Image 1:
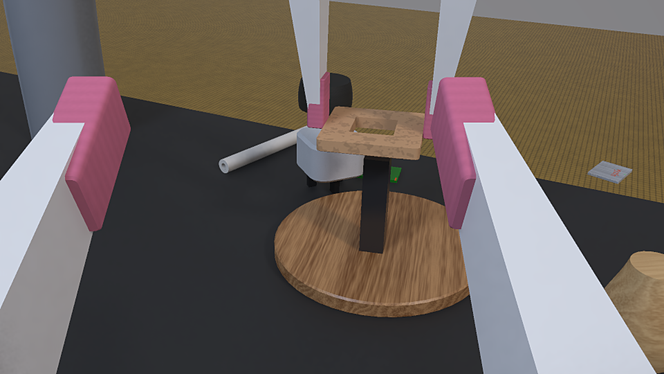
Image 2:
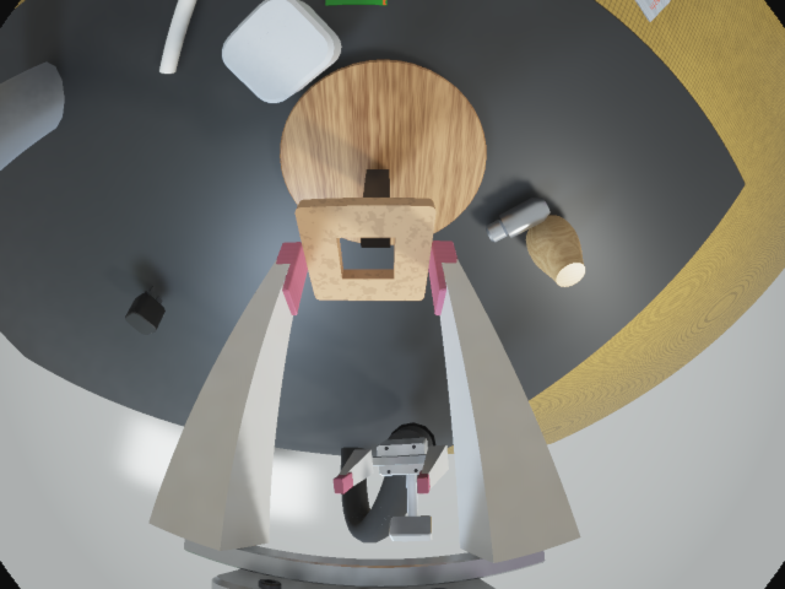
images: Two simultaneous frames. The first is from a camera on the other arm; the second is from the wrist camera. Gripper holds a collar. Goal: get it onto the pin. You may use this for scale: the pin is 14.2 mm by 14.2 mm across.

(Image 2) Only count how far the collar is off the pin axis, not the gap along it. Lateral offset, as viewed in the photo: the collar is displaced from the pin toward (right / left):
Left
